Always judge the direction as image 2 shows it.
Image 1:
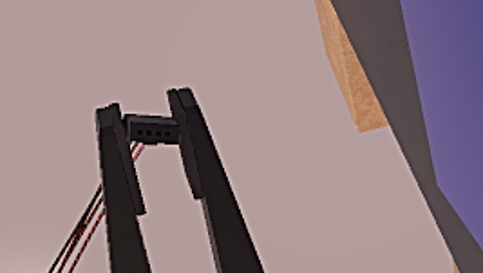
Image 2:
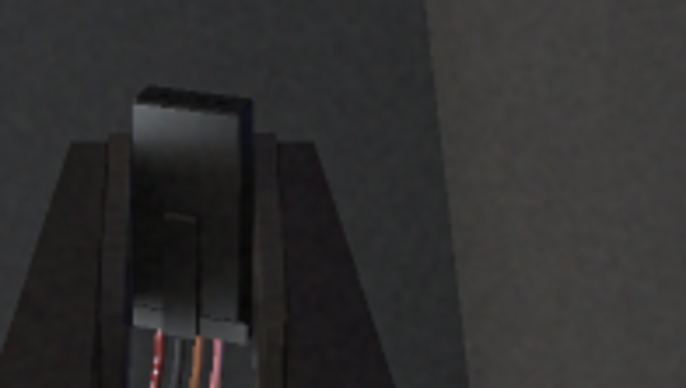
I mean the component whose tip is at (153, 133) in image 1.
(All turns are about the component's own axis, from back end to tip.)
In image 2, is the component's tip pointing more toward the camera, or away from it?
toward
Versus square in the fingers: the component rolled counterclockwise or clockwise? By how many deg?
clockwise, 18°
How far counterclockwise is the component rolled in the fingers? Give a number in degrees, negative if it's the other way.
-18
